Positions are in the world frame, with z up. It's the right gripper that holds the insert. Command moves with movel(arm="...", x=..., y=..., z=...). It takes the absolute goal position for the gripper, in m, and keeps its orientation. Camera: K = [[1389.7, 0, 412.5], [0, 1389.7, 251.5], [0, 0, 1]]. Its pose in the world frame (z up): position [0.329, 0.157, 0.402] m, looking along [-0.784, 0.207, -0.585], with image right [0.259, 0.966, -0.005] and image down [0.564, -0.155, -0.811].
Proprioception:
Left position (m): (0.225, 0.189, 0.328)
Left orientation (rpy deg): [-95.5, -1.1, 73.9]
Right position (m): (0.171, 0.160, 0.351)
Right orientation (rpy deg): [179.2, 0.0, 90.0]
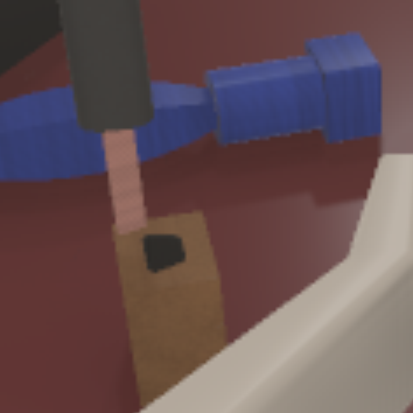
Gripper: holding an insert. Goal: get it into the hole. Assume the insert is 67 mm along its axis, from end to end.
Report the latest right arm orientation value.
[179.2, 0.0, 90.0]
